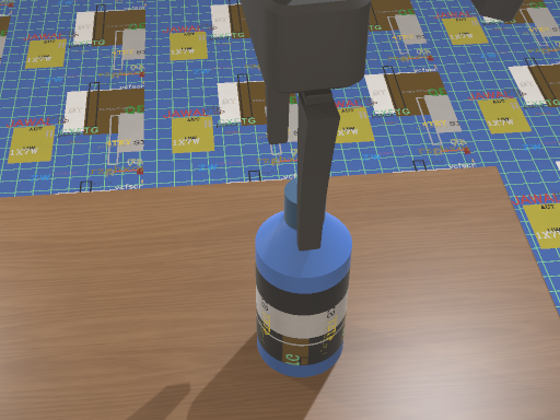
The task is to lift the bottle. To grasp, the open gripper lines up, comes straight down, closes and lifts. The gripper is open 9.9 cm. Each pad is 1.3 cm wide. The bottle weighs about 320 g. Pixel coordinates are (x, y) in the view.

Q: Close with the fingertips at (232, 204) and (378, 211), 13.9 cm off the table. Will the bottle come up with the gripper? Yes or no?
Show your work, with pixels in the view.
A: Way in: clear.
The fingers overlap it by 2.2 cm from their tips.
Width at the pads: 2.7 cm
Once gripped, the pads press on it head-on.
Weight: about 320 g
Center of mass: (302, 286), 0.7 cm horizontally from the middle of where it's gripped
The pads can hold that.
Answer: Yes
